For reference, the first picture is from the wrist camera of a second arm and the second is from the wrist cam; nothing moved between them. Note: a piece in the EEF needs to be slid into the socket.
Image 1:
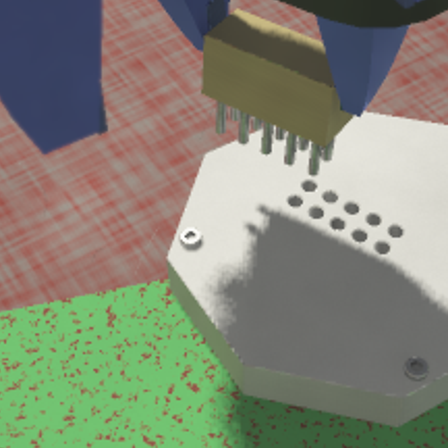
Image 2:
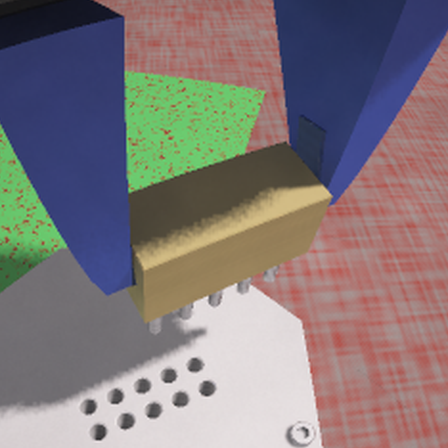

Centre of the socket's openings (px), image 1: [345, 215]
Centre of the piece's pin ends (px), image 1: [272, 144]
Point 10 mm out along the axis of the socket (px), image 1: [347, 194]
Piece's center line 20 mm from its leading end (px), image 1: [278, 89]
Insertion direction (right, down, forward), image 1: [0.02, 0.66, 0.75]
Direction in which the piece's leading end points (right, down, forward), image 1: [-0.05, 0.74, 0.67]
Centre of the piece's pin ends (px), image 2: [206, 288]
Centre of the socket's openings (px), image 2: [147, 397]
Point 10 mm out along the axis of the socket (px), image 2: [144, 381]
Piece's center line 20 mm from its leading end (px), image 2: [214, 241]
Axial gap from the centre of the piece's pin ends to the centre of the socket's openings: 26 mm
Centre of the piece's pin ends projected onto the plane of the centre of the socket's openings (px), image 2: [203, 343]
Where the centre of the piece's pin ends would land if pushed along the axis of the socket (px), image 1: [271, 203]
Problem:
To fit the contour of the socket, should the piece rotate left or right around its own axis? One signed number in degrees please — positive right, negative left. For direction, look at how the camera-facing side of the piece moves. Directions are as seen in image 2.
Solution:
-4
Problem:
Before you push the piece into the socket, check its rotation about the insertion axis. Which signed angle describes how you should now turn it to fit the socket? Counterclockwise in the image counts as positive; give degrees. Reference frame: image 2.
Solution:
-4°
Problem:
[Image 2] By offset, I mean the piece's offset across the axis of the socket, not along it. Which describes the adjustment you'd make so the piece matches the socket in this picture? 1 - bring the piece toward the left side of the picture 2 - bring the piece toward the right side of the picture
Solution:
1
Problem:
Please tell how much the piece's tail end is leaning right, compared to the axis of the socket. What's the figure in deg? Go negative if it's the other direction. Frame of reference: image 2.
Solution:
+3
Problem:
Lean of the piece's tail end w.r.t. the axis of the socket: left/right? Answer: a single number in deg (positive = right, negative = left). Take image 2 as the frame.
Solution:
+3
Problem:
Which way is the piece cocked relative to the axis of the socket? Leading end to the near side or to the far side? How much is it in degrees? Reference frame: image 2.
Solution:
7 deg to the far side
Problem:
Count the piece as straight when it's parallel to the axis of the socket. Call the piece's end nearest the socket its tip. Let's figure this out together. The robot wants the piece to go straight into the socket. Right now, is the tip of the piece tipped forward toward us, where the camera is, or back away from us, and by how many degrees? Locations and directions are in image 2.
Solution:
Back away from us, 7 degrees.
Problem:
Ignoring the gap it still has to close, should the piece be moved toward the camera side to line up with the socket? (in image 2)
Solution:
Yes
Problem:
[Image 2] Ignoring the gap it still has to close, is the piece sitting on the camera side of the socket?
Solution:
No
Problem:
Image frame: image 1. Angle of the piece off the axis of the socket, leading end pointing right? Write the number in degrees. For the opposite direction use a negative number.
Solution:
-3
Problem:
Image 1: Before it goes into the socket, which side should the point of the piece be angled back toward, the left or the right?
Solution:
It should be angled back toward the right.
